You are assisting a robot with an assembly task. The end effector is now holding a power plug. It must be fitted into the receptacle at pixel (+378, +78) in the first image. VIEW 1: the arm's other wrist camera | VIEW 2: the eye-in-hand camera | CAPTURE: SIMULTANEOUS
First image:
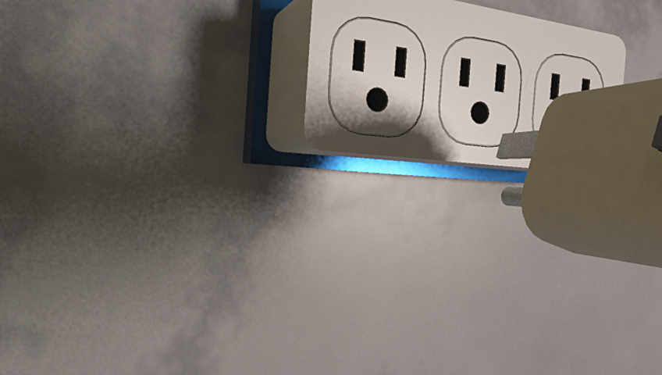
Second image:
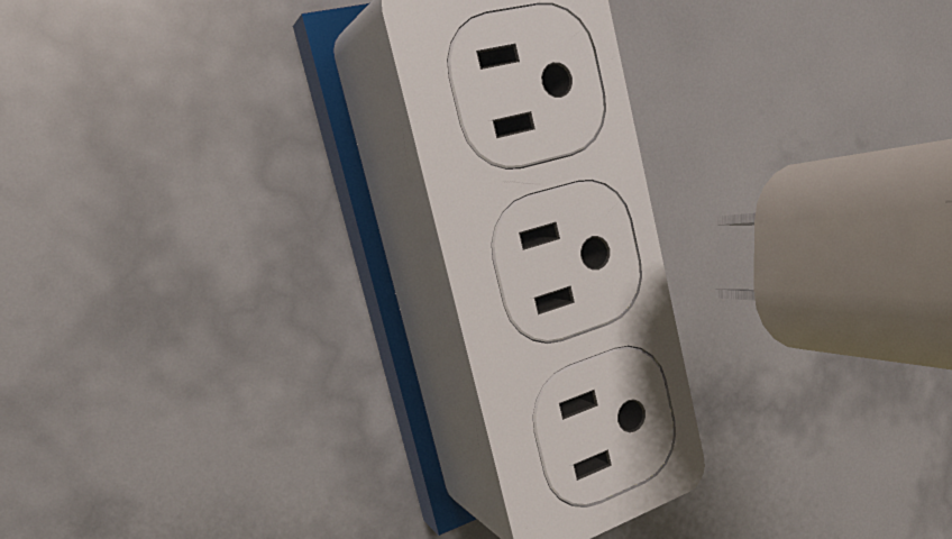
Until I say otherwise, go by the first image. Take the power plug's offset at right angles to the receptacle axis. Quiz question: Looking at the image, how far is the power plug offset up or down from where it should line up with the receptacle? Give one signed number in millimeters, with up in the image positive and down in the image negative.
-28.3 mm

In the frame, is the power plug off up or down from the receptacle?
down

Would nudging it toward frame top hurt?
No

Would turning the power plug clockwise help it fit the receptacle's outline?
No.

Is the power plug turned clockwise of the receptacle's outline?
Yes.

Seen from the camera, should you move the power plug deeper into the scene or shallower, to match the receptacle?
Shallower

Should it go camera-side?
Yes.

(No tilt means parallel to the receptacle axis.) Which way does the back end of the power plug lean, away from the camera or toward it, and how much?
Away from the camera, 2 degrees.

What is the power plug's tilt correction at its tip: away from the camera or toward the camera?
The tip needs 2° away from the camera.
